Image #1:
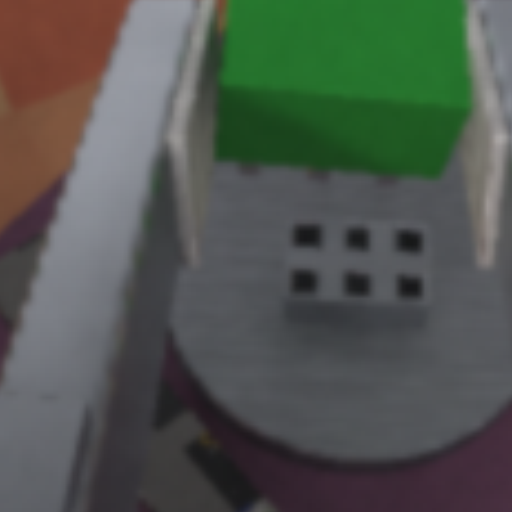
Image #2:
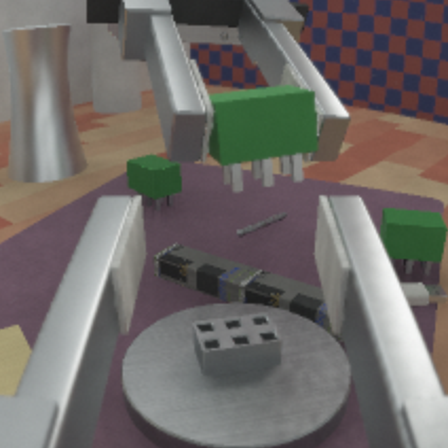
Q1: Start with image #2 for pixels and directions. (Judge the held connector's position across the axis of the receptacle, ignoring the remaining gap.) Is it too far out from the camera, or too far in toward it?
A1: Too far out from the camera, 13.1 mm.

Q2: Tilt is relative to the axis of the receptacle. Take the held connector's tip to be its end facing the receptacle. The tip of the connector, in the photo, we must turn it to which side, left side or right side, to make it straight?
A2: left

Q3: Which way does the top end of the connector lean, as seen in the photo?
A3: Left

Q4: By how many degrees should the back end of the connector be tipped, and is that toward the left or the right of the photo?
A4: 6°, toward the right.

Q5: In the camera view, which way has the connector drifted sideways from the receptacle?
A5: To the right

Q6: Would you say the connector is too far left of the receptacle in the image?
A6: No
